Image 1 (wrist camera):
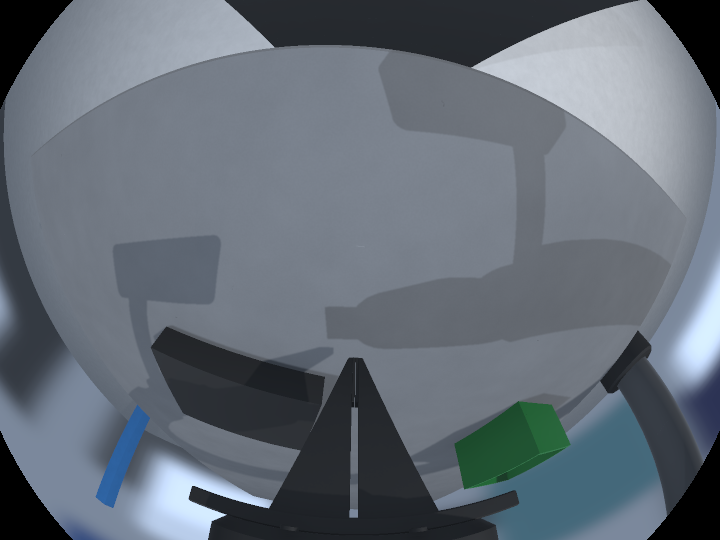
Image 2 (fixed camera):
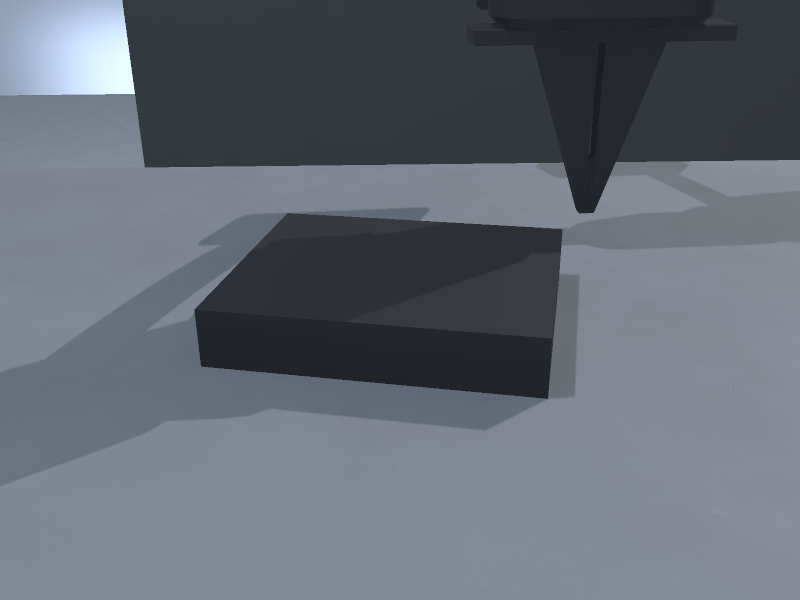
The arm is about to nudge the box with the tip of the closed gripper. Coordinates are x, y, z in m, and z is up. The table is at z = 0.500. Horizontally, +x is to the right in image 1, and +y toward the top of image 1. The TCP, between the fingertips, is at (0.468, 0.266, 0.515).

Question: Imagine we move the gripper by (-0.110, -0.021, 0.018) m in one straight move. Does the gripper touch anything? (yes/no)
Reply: no

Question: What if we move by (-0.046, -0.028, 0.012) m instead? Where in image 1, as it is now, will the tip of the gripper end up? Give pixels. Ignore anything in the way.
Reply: (271, 405)

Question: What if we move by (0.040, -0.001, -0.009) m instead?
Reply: (433, 346)
